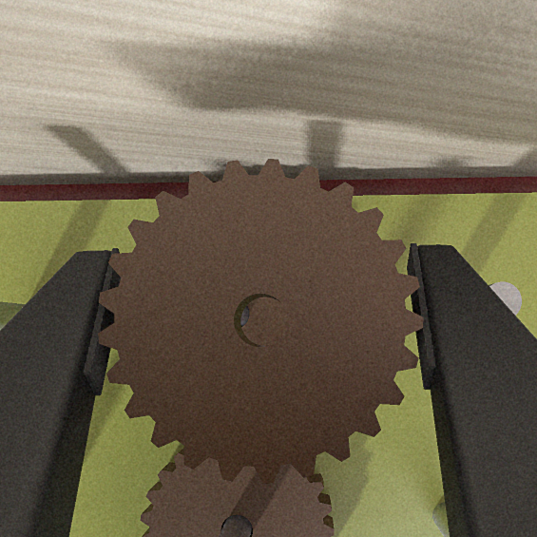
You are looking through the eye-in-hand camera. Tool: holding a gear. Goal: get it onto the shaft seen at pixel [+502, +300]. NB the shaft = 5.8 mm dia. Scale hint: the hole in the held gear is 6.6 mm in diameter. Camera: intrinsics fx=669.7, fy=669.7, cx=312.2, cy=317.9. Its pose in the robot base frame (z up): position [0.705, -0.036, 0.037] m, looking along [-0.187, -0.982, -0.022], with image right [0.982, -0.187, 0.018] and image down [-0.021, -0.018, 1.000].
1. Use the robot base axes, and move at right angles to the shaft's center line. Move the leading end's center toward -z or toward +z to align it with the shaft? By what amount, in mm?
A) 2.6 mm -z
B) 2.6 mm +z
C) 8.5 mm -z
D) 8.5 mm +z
A
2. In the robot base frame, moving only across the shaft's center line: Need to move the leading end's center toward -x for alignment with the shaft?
no
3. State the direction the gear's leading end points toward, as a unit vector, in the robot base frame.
[-0.19, -0.98, 0.00]
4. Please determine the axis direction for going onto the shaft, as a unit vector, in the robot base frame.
[-0.19, -0.98, 0.00]
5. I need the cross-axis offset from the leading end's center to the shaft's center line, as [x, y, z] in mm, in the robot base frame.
[34.5, -6.7, -2.6]
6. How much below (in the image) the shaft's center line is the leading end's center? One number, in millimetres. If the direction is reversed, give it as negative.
3.2
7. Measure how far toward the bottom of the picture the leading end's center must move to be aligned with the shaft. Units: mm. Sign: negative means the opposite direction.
-3.2
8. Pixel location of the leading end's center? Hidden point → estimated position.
(265, 321)
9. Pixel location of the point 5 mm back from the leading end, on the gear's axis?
(262, 320)
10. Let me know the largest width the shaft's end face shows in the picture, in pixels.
38 px
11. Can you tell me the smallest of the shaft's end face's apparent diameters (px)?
38 px
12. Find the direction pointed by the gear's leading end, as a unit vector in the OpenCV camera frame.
[0.00, 0.02, 1.00]
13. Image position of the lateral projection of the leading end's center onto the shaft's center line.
(522, 297)
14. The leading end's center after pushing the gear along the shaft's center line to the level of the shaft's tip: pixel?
(269, 322)
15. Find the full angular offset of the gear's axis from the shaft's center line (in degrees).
0°
